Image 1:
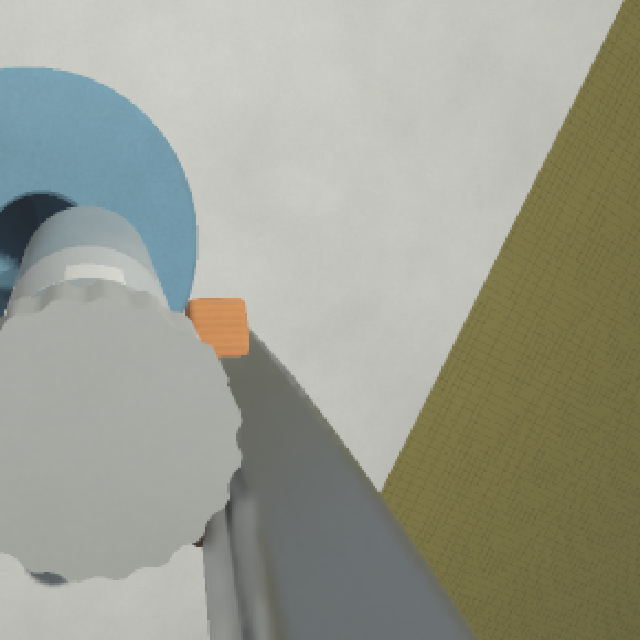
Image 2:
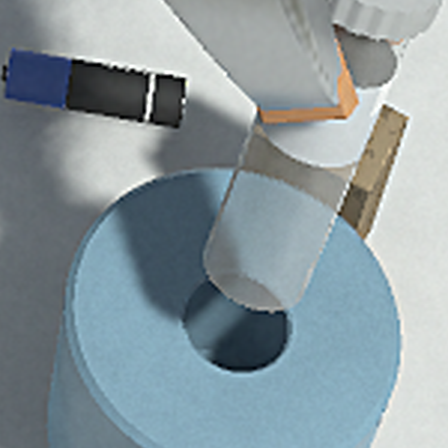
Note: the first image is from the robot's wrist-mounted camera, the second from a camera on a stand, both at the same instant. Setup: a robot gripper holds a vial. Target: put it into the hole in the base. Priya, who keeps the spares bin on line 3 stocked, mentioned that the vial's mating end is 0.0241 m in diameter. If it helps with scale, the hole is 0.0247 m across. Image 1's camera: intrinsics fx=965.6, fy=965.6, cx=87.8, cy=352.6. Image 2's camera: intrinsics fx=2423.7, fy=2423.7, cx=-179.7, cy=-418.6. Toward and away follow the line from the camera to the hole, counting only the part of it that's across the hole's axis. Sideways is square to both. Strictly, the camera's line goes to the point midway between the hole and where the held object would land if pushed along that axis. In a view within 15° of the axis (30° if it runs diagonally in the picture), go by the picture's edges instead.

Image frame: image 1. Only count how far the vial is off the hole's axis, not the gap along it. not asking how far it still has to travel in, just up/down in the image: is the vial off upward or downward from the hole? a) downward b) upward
b

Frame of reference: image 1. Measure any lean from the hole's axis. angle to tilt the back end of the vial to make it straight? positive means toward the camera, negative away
-17°

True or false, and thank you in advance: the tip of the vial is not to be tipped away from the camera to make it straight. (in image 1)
True

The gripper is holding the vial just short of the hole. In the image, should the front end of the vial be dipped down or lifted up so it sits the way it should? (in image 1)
down

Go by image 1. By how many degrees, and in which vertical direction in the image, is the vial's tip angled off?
10° up

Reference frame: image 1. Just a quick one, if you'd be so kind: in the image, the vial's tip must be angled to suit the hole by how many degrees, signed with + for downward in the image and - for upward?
+10°
